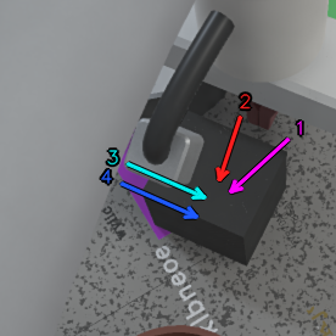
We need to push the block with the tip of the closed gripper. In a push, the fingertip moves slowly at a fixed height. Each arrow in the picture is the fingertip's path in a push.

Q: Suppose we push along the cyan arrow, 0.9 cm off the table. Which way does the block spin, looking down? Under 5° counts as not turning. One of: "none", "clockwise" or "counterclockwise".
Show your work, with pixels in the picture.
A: The push goes from (128, 164) to (203, 197).
In the picture, it goes mostly right.
The center of mass is at (218, 189). Projected to the push's height, it's at (220, 201).
The push's line passes through the center of mass.
Pushing right, through the center of mass, slides it with almost no turn.
Answer: none
